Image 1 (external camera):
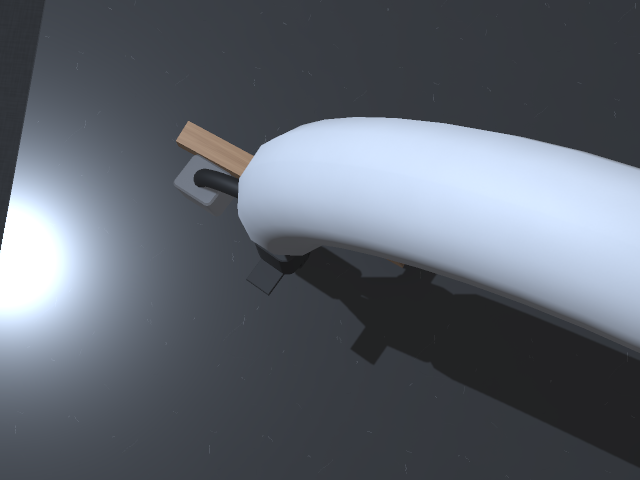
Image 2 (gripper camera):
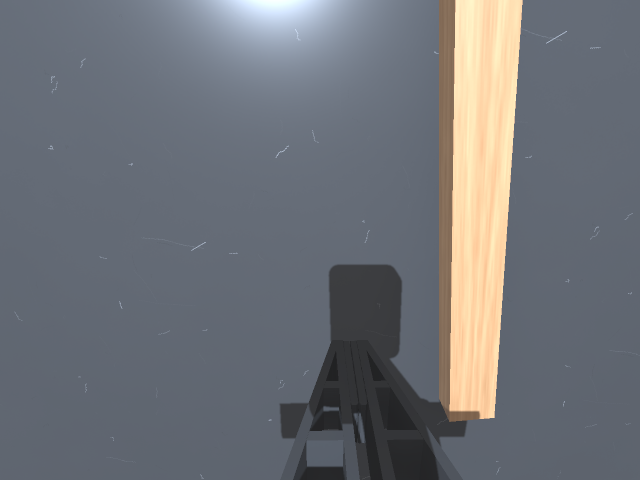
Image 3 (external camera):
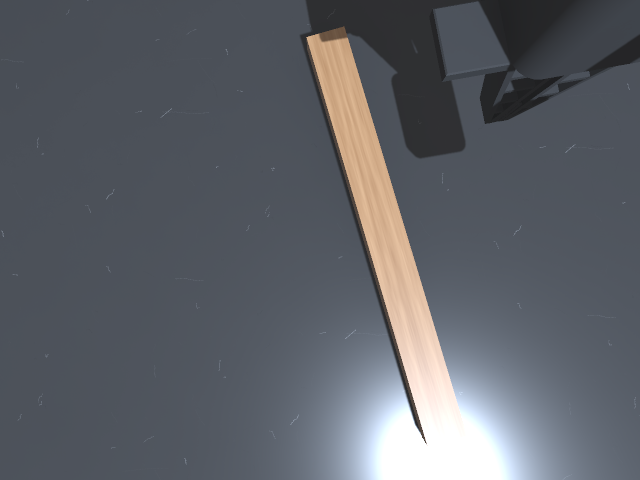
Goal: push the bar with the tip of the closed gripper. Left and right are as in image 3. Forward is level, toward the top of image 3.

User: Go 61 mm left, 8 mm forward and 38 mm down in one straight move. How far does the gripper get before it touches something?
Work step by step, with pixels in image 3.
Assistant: Path of the gripper's tip: (493, 108) to (366, 116)
Height above the table: 65 mm to 26 mm
Nothing is in the way.
Answer: All the way
